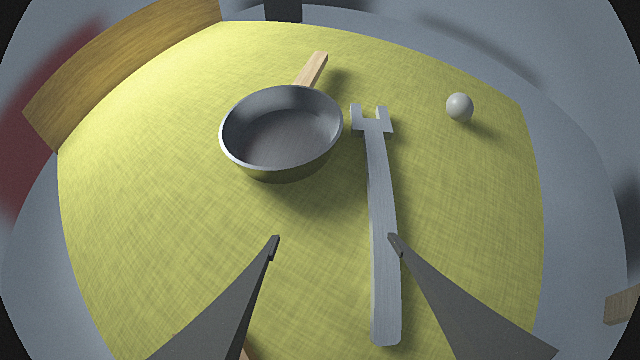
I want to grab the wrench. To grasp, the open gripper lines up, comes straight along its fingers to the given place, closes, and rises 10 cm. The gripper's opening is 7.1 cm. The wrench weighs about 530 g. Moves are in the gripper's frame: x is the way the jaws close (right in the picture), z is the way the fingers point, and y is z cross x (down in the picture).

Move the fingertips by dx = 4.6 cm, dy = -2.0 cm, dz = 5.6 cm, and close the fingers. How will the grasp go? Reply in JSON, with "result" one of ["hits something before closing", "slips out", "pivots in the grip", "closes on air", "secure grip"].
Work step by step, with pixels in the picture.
Open fingertips: (342, 186) and (417, 185)
Their height above the table: 0.9 cm
Way in: clear.
The fingers overlap it by 0.7 cm from their tips.
Width at the pads: 2.0 cm
Once gripped, the pads press on it head-on.
Weight: about 530 g
Center of mass: (379, 185)
The pads can hold that.
Answer: {"result": "secure grip"}

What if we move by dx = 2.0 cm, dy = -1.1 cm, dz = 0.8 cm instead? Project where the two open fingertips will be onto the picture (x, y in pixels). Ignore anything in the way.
(310, 216) and (411, 213)

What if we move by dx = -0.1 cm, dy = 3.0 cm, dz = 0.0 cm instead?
(282, 273) and (381, 270)

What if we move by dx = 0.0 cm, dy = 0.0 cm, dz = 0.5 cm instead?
(281, 234) and (385, 232)

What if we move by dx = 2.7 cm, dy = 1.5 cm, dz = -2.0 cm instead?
(322, 275) and (431, 265)

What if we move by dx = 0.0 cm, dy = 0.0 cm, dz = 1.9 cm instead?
(284, 225) and (379, 224)

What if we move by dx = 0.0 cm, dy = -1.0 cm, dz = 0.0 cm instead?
(278, 223) and (388, 221)
